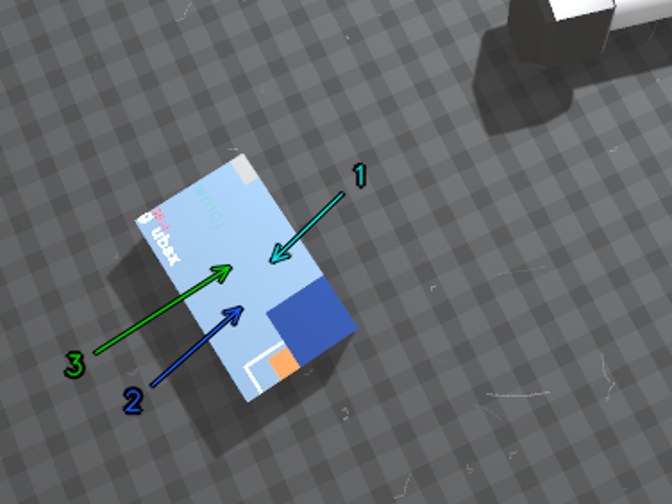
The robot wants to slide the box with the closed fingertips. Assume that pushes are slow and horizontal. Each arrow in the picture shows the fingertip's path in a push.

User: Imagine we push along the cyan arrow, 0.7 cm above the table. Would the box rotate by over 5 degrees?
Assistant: No
